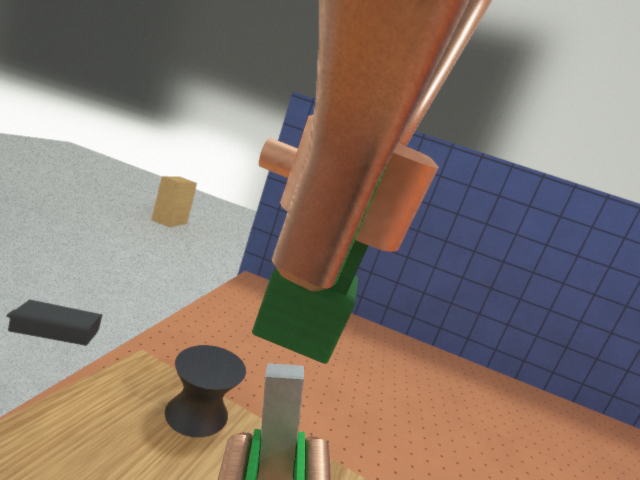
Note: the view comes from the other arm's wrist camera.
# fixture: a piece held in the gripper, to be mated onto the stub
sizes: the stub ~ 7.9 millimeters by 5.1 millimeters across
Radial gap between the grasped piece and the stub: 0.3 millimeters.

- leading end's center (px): (296, 330)
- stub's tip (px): (285, 371)
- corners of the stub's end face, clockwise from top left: (267, 363), (304, 365), (304, 379), (265, 376)
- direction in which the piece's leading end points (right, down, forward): [-0.33, 0.86, 0.38]
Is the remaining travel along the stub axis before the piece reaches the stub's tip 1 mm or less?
no
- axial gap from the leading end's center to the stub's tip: 10.2 mm
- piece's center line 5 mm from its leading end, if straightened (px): (298, 307)
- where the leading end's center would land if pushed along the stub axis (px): (291, 377)
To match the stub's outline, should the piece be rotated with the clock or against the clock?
against
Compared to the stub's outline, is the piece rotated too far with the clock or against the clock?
with
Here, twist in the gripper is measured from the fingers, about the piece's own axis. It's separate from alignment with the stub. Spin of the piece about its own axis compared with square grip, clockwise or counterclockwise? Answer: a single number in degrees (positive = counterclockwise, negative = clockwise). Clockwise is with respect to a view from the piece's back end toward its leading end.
8
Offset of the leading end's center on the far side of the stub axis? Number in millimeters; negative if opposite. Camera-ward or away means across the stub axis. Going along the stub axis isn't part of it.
-2.0
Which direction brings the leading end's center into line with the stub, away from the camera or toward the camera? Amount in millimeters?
away, 2.0 mm
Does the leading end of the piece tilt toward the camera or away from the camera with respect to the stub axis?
away
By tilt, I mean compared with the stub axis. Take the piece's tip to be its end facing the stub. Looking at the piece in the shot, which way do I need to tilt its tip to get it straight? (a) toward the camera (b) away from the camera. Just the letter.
a
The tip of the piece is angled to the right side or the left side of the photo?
It is angled to the left side.
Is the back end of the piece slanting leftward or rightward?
It slants rightward.
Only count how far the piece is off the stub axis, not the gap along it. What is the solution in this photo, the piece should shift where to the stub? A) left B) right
A
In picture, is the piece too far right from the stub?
Yes
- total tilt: 18°
